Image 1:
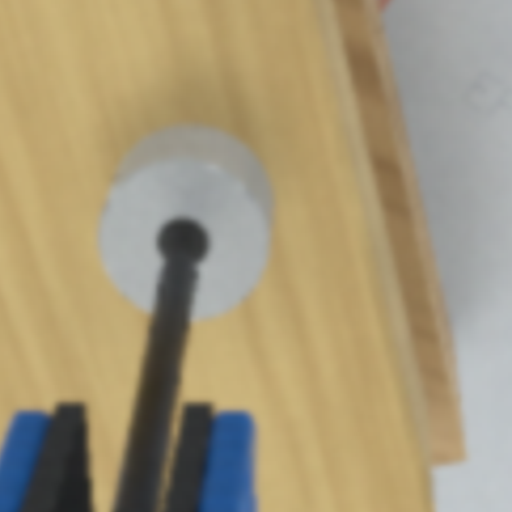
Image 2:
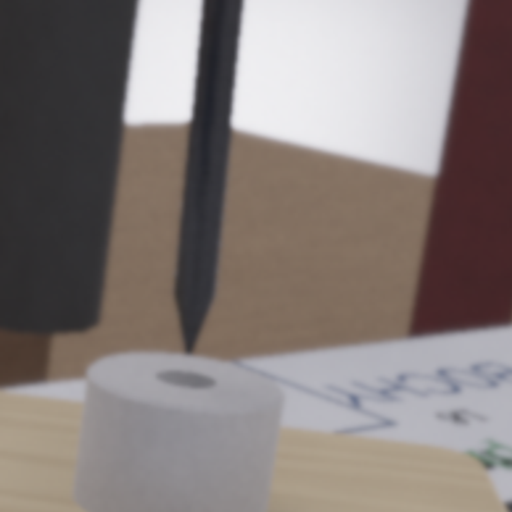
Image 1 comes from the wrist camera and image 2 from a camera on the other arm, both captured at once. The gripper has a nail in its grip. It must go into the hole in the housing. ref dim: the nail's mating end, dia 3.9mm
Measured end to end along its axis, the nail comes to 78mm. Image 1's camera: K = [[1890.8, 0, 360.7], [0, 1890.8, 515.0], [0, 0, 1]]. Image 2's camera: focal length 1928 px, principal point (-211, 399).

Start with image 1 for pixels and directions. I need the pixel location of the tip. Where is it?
(183, 251)

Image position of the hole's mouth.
(183, 242)

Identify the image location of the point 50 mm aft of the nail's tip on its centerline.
(140, 486)

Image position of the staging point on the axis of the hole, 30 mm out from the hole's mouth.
(156, 355)

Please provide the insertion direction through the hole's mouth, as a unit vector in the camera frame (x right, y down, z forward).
[0.00, -0.47, 0.88]

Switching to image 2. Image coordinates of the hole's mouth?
(186, 379)

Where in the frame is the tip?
(188, 354)

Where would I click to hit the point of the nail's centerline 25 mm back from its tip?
(214, 84)

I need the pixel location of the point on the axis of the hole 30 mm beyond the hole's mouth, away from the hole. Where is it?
(231, 56)

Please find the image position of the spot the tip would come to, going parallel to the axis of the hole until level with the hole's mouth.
(185, 379)

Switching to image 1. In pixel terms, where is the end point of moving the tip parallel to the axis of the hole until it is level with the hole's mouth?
(185, 243)

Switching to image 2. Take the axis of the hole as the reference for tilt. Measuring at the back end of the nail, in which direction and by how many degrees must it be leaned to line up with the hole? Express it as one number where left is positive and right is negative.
-2°

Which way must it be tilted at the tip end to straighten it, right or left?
left

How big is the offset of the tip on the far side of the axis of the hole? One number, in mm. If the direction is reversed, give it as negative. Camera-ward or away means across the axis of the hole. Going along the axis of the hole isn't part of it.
0
